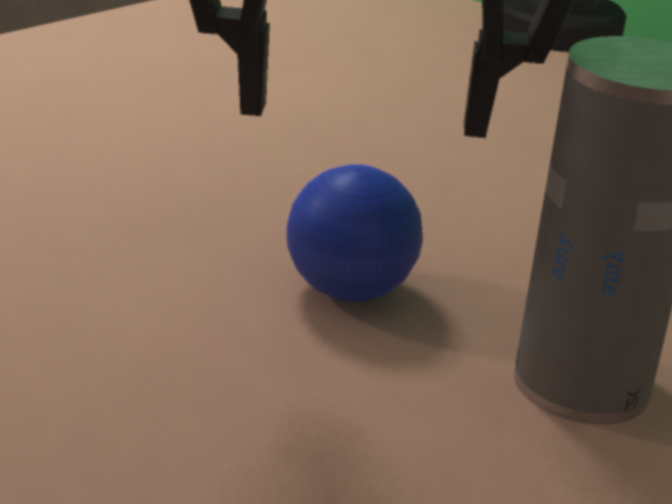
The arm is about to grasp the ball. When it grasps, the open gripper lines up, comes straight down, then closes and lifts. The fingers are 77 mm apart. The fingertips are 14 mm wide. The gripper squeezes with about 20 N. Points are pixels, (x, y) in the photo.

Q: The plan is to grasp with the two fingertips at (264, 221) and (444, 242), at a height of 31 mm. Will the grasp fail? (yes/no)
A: no
